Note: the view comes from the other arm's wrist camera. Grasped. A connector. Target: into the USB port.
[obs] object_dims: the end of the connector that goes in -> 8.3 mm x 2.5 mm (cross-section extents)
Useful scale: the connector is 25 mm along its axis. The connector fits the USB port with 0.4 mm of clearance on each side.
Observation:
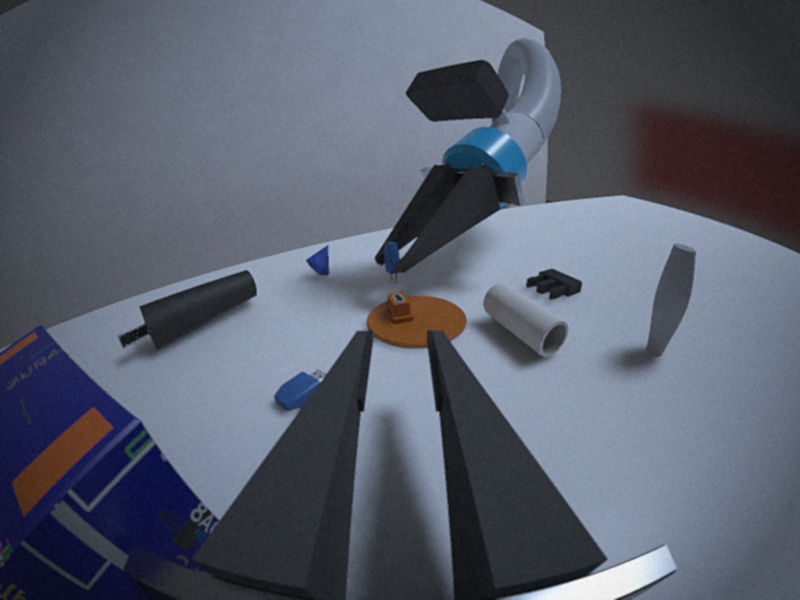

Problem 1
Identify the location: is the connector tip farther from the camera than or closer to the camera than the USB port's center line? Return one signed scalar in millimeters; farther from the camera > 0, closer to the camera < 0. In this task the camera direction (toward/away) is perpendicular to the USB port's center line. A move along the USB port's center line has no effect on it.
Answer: 20

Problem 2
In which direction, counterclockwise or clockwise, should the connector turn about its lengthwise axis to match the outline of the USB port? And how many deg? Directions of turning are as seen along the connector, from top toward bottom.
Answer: Can't tell exactly from this view: probably between 25.0° clockwise and 11.0° counterclockwise. A closer look or another angle would help.

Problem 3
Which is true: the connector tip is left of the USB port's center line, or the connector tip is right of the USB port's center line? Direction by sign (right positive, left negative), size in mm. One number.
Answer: -2

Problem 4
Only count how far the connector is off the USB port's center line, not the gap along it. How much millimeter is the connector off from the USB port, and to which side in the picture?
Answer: 2 mm to the left

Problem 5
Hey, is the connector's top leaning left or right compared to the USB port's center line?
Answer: Left

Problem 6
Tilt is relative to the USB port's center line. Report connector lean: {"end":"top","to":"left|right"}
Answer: {"end":"top","to":"left"}

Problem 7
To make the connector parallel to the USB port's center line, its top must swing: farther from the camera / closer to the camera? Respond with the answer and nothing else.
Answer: Closer

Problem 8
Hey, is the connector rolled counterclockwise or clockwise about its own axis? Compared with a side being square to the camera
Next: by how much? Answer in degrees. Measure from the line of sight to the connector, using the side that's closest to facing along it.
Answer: Unclear from this view: probably between 7.0° clockwise and 28.0° counterclockwise. A closer look or another angle would help.

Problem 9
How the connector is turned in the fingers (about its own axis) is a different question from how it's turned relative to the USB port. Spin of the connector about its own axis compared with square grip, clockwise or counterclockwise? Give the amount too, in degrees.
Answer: Hard to tell from this view: somewhere between 39.0° clockwise and 4.0° clockwise. A closer look or another angle would help.

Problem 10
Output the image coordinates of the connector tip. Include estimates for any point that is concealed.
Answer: [394, 282]

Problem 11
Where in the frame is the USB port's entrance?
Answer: [398, 297]

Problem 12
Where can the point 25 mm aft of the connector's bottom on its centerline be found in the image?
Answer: [390, 243]

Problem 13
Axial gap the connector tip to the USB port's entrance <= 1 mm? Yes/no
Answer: Yes

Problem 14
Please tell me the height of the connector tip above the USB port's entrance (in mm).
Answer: 1 mm

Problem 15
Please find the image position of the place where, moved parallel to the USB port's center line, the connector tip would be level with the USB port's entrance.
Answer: [394, 284]

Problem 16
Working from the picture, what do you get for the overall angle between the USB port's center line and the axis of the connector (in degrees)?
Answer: 10.1°
